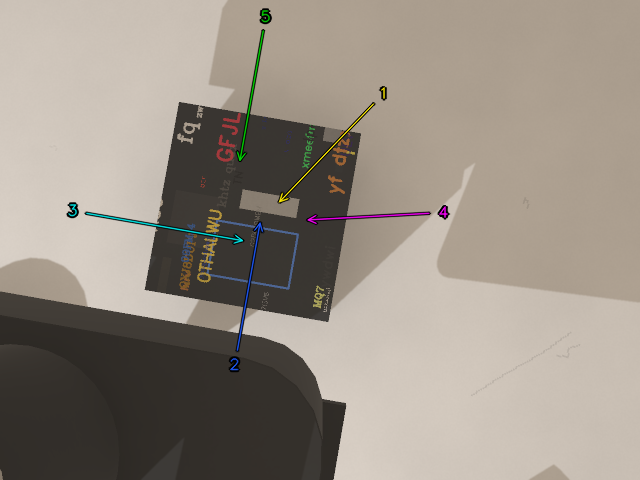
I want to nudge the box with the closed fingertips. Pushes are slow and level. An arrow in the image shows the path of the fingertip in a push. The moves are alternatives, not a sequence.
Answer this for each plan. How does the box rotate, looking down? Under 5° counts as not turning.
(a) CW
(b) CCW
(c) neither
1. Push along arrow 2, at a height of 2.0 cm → c
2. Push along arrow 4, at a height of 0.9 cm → c
